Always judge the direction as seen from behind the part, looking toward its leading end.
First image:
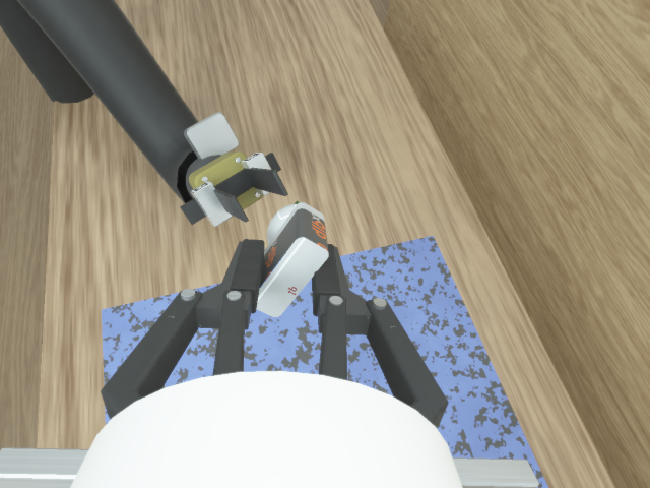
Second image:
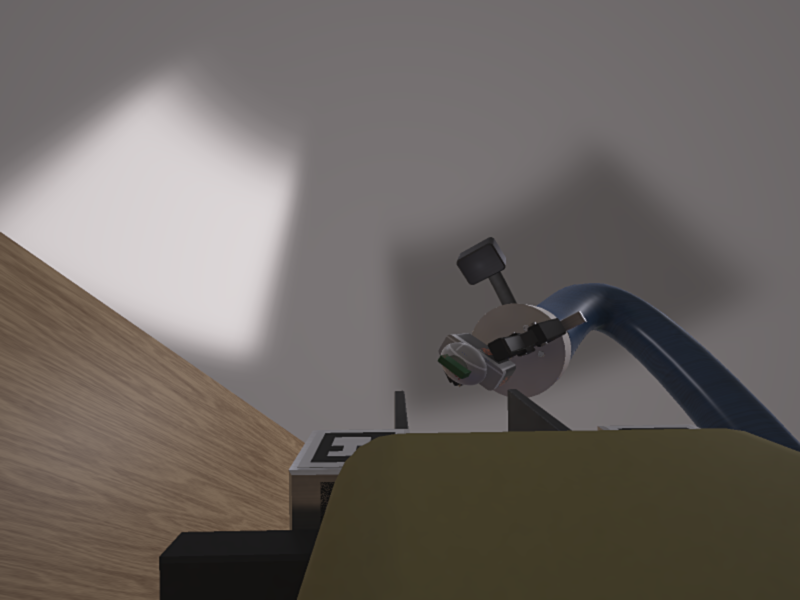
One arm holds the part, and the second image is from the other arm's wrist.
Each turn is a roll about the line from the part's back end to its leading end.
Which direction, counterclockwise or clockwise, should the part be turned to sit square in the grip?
Counterclockwise
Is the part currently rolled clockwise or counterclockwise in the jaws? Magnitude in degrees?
29 degrees clockwise
